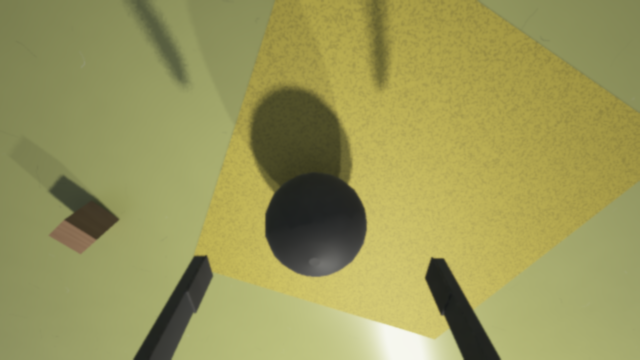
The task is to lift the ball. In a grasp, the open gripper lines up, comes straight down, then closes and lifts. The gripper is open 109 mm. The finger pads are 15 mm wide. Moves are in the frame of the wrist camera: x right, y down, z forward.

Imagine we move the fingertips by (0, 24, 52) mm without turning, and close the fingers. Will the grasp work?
No.

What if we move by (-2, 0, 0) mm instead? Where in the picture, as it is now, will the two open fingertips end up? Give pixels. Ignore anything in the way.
(206, 265) and (423, 267)

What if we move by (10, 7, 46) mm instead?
(255, 252) and (413, 254)

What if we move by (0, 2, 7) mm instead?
(216, 264) and (421, 266)

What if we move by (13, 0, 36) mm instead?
(254, 245) and (422, 247)

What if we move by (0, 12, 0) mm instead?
(210, 289) and (427, 291)

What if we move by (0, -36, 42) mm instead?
(238, 189) and (400, 191)
